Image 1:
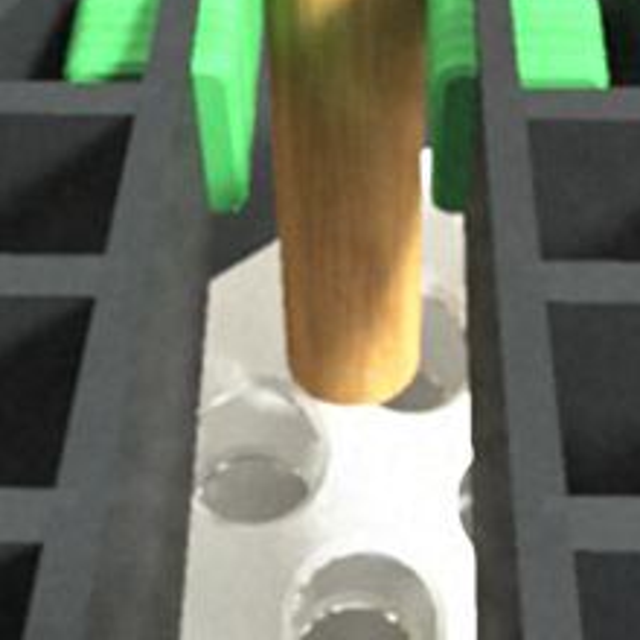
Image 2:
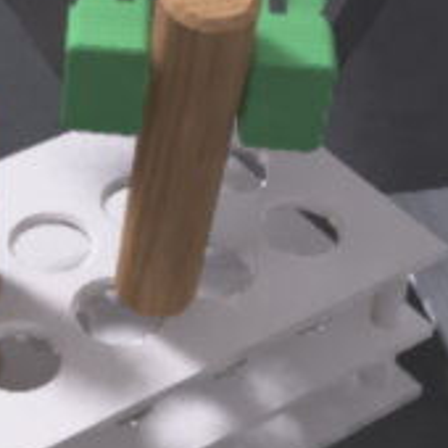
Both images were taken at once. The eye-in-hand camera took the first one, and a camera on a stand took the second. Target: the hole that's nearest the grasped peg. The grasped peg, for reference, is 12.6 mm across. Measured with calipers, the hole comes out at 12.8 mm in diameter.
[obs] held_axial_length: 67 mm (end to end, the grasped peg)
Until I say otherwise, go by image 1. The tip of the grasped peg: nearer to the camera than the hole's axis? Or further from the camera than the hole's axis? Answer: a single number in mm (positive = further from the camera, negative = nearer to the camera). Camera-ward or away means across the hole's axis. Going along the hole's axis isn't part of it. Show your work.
Image 1: lower end at (352, 359), hole at (408, 346)
Image 2: lower end at (154, 286), hole at (117, 309)
Let g be the gap along the axis, d the offset away from image 1's camera, and s the offset to the right in image 1
s ≈ -5.1 mm
In image 1 it looks -2.2 mm out along the axis: 0.41 g + 0.91 d + 0.04 s = -2.2
In image 2 it looks 3.8 mm out along the axis: 0.71 g - 0.7 d + 0.08 s = 3.8
Solving: g = 2.6 mm, d = -3.4 mm
=> -3.4

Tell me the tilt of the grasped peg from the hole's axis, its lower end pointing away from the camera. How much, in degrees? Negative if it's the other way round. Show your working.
Lower end at (352, 359)
30 mm back along its center line: (348, 129)
If it were straight, that would be at (369, 201)
The difference has a component of 74.1 px further from the camera
At about 10.77 px/mm, that's 74.1 / 10.77 = 6.9 mm
Its top leans asin(6.9 / 30) = 13° that way, so its lower end points nearer to the camera
=> -13
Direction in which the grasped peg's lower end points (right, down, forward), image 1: [0.00, 0.80, 0.59]
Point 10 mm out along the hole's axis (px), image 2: (119, 260)
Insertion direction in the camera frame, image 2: [0.02, 0.83, 0.55]
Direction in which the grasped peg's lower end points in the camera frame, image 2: [-0.02, 0.67, 0.74]
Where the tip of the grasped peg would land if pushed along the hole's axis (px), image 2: (154, 298)
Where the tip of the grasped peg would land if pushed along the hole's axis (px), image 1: (351, 370)
